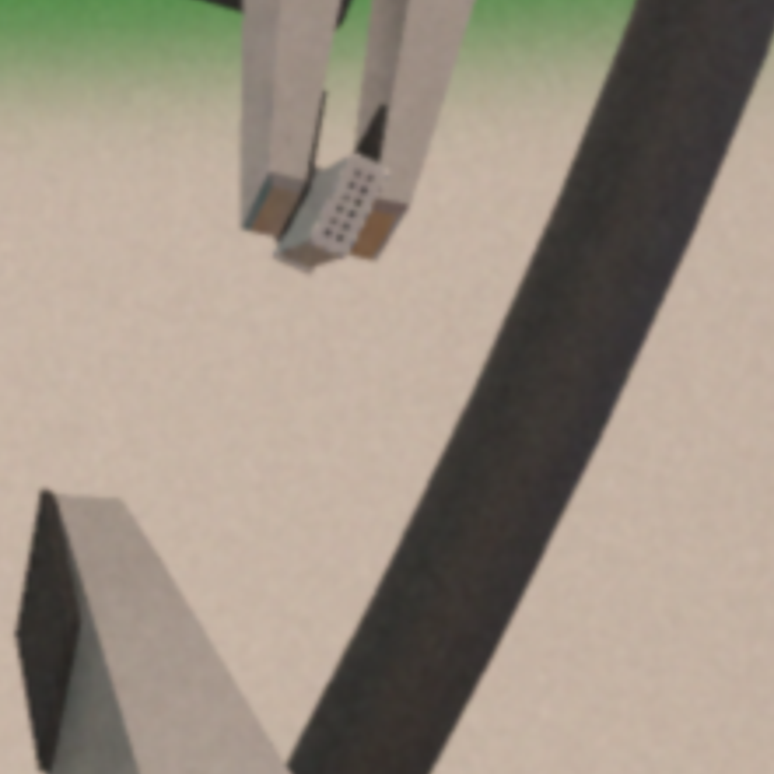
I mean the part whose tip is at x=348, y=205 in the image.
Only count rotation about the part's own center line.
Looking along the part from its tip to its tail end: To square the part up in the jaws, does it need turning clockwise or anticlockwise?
anticlockwise
